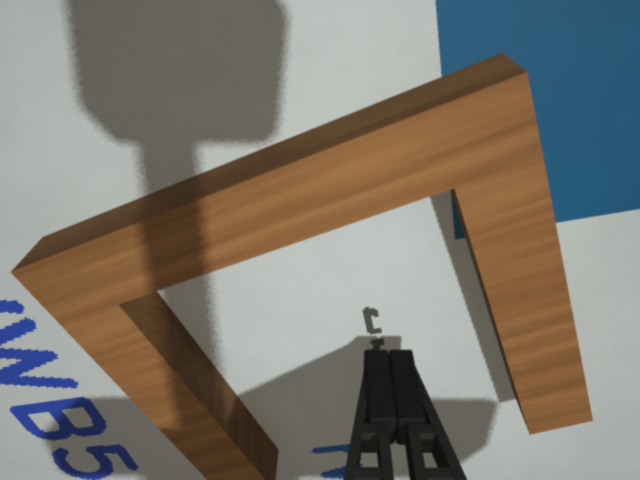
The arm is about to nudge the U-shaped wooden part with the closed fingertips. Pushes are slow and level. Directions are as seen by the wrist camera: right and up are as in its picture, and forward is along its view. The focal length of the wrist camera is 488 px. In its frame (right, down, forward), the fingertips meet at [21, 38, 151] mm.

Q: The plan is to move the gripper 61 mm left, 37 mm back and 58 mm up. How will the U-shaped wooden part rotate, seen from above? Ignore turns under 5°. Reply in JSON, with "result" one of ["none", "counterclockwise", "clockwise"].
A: {"result": "none"}

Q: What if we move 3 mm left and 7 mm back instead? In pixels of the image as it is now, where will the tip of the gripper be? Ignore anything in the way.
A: [379, 367]

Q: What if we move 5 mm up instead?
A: [387, 344]
